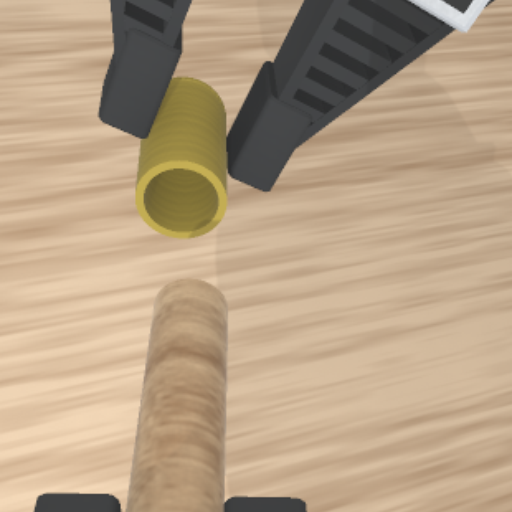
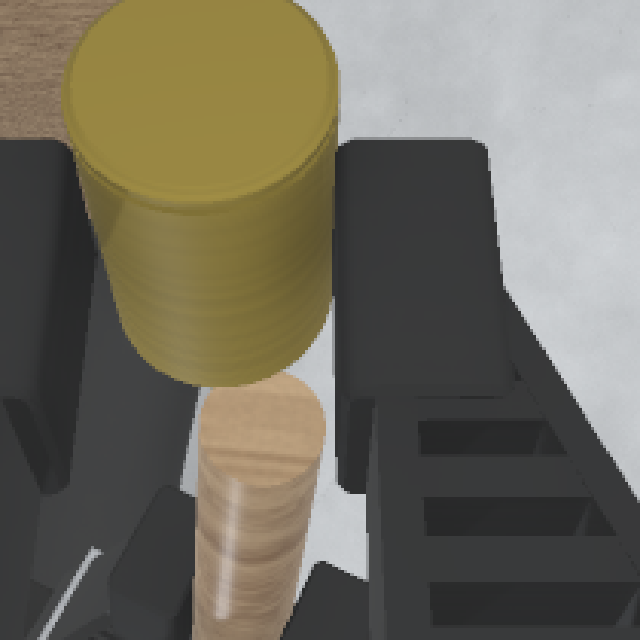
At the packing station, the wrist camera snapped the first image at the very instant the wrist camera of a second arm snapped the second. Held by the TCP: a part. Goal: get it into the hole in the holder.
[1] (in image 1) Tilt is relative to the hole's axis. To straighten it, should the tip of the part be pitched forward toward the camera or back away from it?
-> The tip should be pitched forward toward the camera.
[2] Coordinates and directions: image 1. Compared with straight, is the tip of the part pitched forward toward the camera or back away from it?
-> The tip is pitched back away from the camera.
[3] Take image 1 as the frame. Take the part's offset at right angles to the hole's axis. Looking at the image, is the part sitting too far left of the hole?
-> No
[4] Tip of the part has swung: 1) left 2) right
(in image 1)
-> 2
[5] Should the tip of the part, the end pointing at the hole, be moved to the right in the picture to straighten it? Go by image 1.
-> No
